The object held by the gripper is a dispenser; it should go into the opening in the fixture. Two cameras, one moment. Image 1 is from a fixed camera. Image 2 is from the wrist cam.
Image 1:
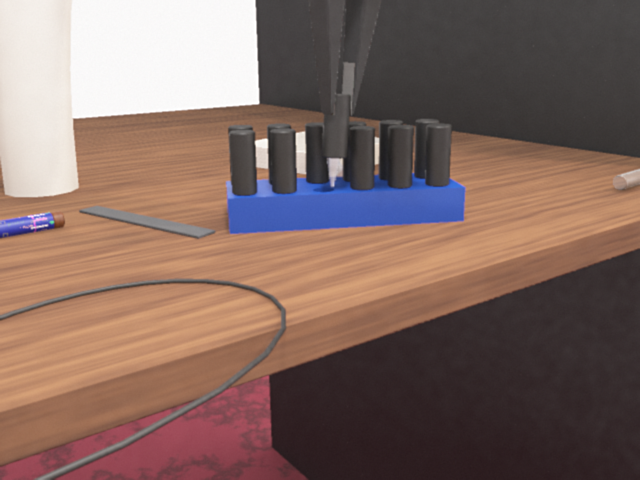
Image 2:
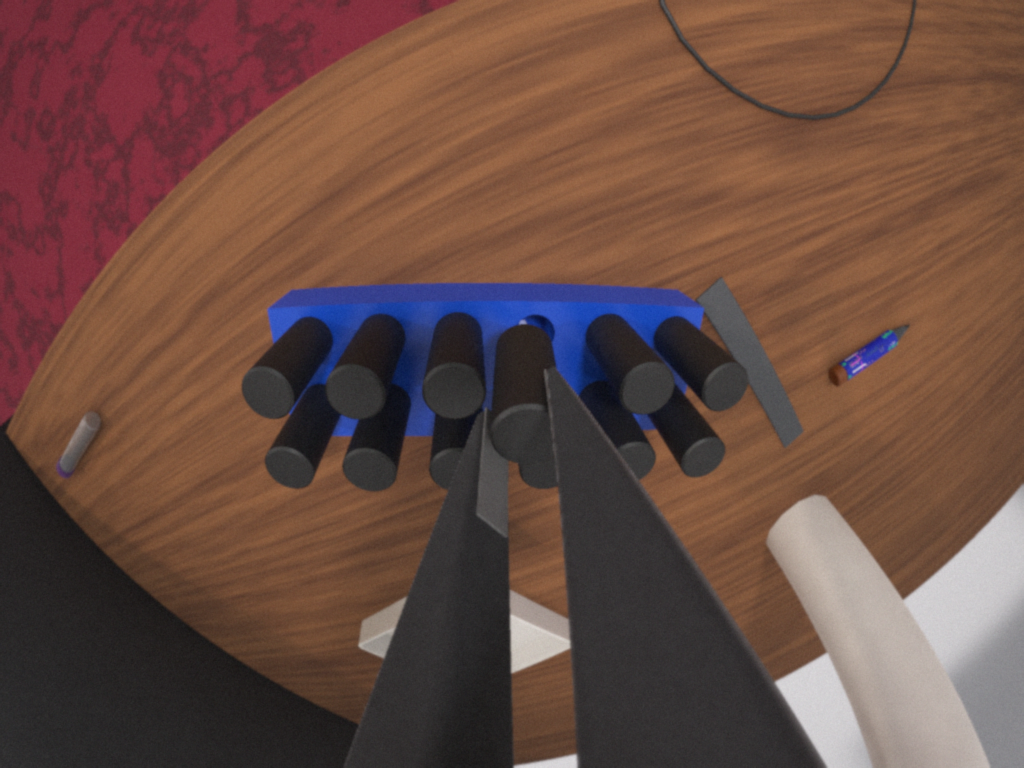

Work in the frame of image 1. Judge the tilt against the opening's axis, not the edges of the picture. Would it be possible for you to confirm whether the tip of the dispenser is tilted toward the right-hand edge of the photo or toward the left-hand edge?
It is tilted toward the left-hand edge.
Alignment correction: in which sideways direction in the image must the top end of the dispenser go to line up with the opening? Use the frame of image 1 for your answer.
Left
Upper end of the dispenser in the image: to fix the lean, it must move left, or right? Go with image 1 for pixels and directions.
left
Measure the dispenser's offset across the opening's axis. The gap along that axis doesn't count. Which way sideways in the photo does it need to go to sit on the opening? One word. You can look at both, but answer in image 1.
left
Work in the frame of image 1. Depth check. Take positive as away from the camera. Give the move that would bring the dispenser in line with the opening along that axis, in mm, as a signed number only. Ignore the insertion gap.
+5.9
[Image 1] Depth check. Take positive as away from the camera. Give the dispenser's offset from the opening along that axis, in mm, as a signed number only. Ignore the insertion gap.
-5.9
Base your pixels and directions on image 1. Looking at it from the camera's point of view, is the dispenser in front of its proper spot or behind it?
front
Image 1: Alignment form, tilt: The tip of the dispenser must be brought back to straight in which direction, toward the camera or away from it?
The tip must be brought back 5° away from the camera.
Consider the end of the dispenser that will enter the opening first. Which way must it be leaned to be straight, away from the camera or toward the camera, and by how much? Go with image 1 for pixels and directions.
Away from the camera, 5°
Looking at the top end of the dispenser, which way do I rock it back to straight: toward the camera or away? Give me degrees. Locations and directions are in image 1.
Toward the camera, 5°
